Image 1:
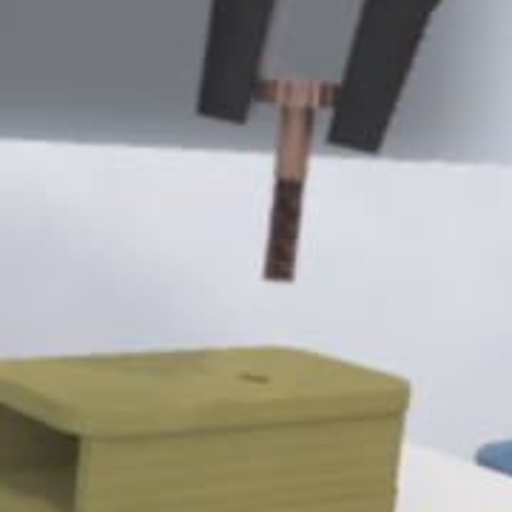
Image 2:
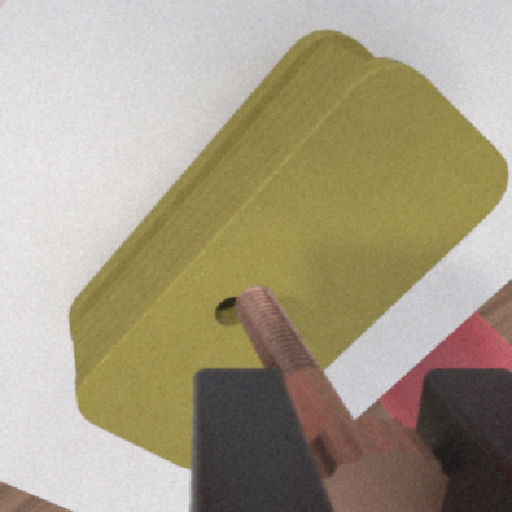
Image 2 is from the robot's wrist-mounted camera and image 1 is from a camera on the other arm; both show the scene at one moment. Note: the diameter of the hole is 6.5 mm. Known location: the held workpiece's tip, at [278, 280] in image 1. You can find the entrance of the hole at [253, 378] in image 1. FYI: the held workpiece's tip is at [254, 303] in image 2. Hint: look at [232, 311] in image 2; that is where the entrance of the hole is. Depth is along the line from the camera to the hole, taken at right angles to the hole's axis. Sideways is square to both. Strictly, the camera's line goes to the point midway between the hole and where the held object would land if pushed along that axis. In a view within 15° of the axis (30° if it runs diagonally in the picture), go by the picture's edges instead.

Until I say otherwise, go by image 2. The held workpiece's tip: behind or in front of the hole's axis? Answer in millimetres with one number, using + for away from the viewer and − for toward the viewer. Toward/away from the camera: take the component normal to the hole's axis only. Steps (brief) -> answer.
Image 2: tip at [254, 303], hole at [232, 311]
Image 1: tip at [278, 280], hole at [253, 378]
Let g be the gap along the axis, d the offset away from image 2's camera, and s the offset to the right in image 2
s ≈ 3.7 mm
In image 2 it looks 0.3 mm out along the axis: 0.63 g + 0.78 d - 0.02 s = 0.3
In image 1 it looks 18.1 mm out along the axis: 0.98 g + 0.19 d - 0.07 s = 18.1
Solving: g = 22.1 mm, d = -17.4 mm
=> -17.4
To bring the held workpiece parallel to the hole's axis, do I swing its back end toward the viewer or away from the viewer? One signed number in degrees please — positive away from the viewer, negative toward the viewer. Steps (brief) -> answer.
If it were straight, the held workpiece would be seen about 39° from end-on
It's seen about 36° from end-on
Its back end leans 39 - 36 = 3° toward the viewer, so its tip points away from the viewer
=> 3
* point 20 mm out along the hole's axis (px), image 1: [264, 277]
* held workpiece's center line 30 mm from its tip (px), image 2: [347, 464]
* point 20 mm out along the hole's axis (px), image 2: [267, 386]
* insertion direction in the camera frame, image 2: [-0.15, -0.46, 0.87]
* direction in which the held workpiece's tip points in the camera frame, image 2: [-0.14, -0.42, 0.90]
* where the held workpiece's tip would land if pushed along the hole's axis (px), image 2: [214, 229]
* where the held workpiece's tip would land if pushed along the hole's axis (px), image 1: [264, 399]
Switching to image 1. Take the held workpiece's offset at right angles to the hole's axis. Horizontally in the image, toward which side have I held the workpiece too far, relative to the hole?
The right.
